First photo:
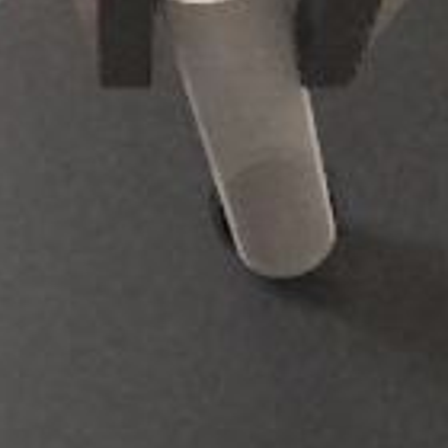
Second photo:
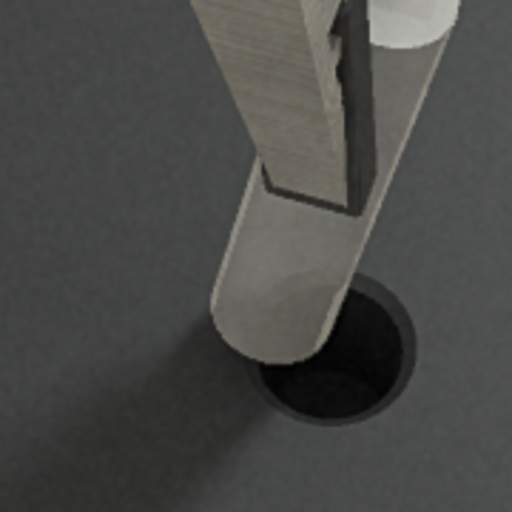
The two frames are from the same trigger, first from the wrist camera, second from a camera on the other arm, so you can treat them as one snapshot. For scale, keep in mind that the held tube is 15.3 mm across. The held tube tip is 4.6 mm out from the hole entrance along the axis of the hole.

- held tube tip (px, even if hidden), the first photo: [285, 237]
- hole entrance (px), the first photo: [278, 205]
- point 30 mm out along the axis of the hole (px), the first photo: [290, 111]
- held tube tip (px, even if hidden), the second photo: [269, 315]
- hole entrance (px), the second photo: [329, 346]
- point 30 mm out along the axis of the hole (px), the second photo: [336, 235]
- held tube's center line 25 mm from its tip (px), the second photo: [312, 199]
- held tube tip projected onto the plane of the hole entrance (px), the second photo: [269, 330]
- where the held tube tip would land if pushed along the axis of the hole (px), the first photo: [283, 249]
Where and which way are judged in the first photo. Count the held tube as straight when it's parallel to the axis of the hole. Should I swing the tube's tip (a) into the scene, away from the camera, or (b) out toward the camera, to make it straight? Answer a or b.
a
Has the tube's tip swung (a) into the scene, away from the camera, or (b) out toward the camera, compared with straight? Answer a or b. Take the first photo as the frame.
b
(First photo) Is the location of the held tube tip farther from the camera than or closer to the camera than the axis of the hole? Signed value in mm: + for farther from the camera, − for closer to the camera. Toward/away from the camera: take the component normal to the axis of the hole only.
-7.6
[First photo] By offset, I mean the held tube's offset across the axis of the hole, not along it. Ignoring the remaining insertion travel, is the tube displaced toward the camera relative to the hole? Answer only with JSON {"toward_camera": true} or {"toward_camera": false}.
{"toward_camera": true}
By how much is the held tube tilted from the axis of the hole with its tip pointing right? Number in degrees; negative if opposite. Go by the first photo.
12
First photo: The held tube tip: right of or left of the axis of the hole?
right
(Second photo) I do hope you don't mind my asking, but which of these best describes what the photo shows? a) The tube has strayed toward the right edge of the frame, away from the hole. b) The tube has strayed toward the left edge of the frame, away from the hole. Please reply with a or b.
b
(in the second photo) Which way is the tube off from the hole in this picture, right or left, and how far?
Left, 7.6 mm
